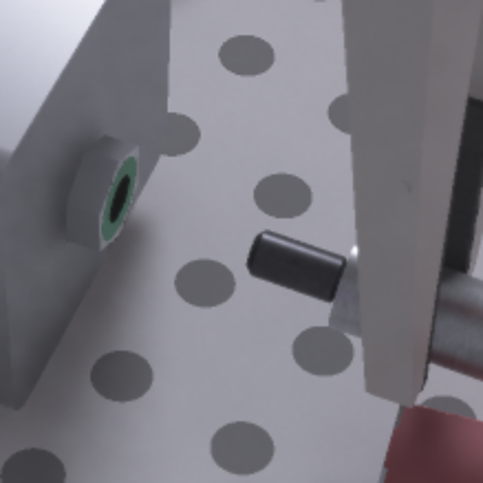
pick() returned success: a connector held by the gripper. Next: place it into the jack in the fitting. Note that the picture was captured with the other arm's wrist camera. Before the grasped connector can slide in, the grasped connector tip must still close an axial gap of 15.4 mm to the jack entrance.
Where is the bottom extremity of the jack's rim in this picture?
(111, 223)
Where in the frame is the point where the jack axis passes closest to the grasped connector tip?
(248, 241)
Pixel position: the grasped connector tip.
(252, 250)
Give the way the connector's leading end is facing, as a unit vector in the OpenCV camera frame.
[-0.93, -0.34, 0.13]
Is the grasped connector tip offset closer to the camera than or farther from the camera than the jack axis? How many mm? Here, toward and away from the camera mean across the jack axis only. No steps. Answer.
4 mm farther
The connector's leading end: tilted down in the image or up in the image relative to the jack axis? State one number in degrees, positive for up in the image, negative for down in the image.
+1
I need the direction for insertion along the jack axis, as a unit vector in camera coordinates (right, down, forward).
[-0.93, -0.33, 0.17]
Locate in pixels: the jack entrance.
(119, 198)
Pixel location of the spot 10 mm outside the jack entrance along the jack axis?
(202, 226)
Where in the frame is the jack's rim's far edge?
(125, 200)
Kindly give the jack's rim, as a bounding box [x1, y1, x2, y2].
[109, 174, 129, 223]
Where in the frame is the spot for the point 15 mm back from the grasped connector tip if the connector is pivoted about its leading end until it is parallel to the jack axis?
(378, 292)
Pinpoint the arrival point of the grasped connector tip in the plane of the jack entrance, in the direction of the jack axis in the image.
(125, 207)
